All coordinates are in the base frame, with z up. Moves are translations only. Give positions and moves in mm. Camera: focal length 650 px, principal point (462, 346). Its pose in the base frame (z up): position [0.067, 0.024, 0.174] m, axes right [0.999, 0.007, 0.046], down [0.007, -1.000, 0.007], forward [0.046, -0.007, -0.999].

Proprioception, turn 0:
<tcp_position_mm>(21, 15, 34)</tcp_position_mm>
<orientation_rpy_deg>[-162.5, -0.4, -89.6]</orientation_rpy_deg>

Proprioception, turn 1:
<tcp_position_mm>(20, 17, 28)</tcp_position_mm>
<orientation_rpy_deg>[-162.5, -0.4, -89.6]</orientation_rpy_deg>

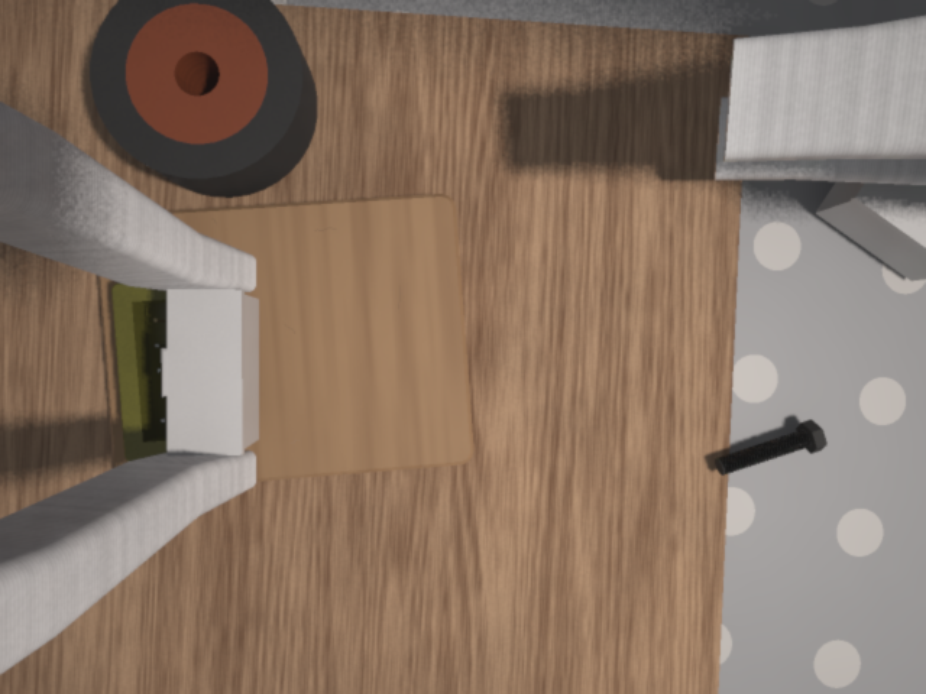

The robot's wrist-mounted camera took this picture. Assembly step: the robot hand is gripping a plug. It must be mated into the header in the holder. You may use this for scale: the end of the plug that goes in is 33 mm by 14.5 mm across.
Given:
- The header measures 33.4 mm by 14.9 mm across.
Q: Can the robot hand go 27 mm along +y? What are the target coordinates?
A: (20, 44, 28)

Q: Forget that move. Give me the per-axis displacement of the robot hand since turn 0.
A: (-1, 2, -6)
